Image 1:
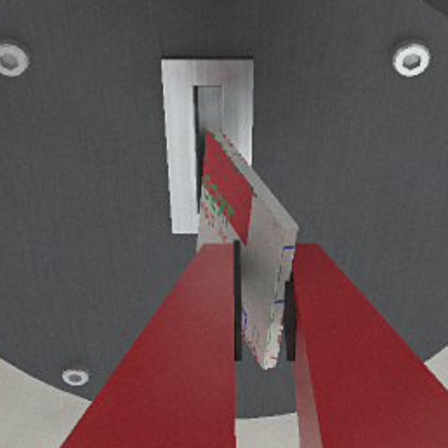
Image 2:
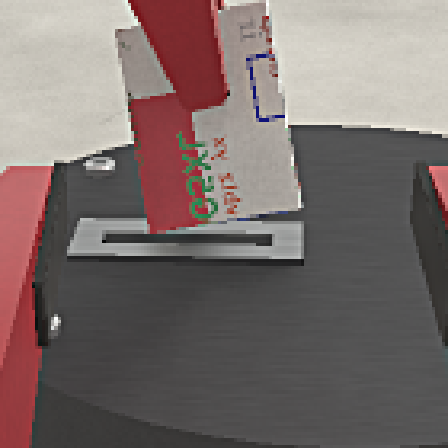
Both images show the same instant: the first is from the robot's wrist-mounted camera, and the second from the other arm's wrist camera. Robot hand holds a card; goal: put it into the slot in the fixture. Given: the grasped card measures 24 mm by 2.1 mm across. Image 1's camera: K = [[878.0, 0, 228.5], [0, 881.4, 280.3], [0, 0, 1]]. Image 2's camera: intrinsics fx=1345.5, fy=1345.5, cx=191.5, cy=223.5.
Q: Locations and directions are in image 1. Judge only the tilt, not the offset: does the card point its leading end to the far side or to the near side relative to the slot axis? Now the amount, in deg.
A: Far side, 12°
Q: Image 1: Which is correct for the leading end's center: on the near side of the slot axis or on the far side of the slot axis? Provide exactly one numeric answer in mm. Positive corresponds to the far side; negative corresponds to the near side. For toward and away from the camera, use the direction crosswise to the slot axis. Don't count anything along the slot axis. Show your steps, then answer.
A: Image 1: leading end at (206, 194), slot at (209, 154)
Image 2: leading end at (225, 221), slot at (187, 237)
Let g be the gap along the axis, d the offset away from image 1's camera, and s the offset to the right in image 1
s ≈ -0.3 mm
In image 1 it looks 6.6 mm out along the axis: 0.62 g + 0.78 d = 6.6
In image 2 it looks 2.4 mm out along the axis: 0.91 g - 0.05 d + 0.4 s = 2.4
Solving: g = 3.1 mm, d = 6.0 mm
=> +6.0
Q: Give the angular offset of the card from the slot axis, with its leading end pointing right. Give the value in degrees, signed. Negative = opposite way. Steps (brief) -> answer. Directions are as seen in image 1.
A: Leading end at (206, 194)
30 mm back along its center line: (274, 293)
If it were straight, that would be at (203, 331)
The difference has a component of 69.9 px right
At about 7.0 px/mm, that's 69.9 / 7.0 = 10.0 mm
Its back end leans asin(10.0 / 30) = 19° that way, so its leading end points left
=> -19
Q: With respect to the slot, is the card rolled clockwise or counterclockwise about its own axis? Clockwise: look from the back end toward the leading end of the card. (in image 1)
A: Clockwise
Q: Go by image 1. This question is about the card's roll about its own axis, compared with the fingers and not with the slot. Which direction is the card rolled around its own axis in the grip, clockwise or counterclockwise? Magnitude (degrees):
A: Clockwise, 6°
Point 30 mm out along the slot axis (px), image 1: (206, 287)
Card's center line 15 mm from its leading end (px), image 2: (209, 125)
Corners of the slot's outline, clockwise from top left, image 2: (105, 230), (272, 233), (271, 245), (102, 241)
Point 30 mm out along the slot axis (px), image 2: (185, 51)
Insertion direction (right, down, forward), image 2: [0.01, 0.92, 0.40]
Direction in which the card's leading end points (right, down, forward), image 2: [0.17, 0.98, 0.04]
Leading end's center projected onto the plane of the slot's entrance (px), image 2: (225, 239)
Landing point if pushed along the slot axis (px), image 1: (206, 182)
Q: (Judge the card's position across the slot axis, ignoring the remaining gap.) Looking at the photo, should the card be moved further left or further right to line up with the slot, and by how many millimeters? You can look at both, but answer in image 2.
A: Further left, 5.9 mm
